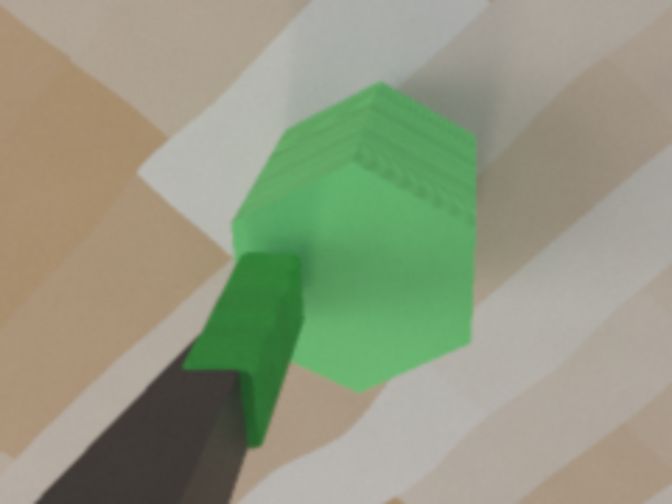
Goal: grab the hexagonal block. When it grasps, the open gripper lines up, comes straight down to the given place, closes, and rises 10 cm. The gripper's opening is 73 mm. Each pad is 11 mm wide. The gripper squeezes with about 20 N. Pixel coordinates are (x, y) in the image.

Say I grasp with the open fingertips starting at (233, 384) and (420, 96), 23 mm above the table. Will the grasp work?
Yes
